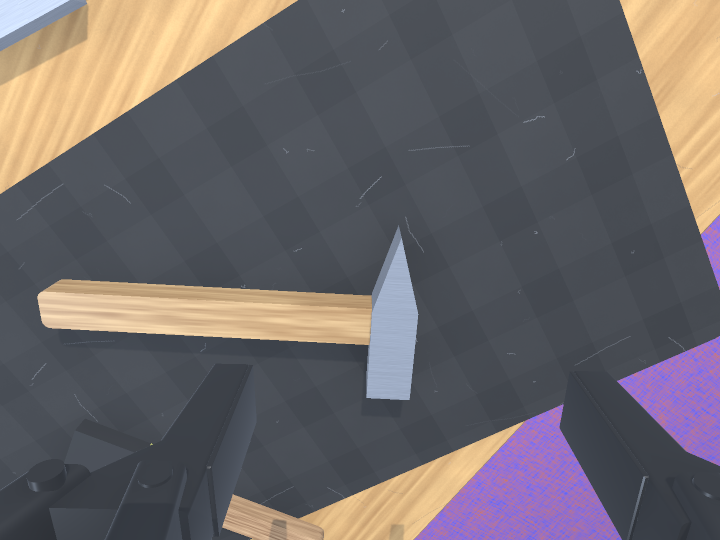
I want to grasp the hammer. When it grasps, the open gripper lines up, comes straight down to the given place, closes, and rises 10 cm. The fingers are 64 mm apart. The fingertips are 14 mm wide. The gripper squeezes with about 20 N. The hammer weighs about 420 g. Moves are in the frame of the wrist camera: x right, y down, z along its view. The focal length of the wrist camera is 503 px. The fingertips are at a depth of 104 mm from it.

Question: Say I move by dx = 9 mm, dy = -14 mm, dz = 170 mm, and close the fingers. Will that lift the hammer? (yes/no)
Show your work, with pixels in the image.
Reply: Open fingertips: (337, 291) and (454, 293)
Their height above the table: 19 mm
Way in: clear.
The fingers overlap it by 6 mm from their tips.
Width at the pads: 22 mm
Once gripped, the pads press on it about 15° from head-on.
Weight: about 420 g
Center of mass: (371, 326), 28 mm horizontally from the middle of where it's gripped
The pads can hold that.
Answer: yes

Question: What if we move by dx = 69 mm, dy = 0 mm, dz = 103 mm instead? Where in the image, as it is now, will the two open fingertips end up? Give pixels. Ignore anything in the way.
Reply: (474, 332) and (630, 335)

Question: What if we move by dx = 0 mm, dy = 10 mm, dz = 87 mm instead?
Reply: (303, 362) and (472, 365)

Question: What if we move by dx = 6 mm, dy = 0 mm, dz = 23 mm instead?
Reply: (298, 371) and (551, 376)

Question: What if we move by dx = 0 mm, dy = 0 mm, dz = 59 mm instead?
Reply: (293, 348) and (489, 352)

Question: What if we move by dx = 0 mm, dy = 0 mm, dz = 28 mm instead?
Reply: (277, 367) and (520, 372)

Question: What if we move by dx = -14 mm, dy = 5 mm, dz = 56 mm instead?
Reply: (248, 365) and (449, 369)

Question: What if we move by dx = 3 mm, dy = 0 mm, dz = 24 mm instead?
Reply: (285, 370) and (536, 375)
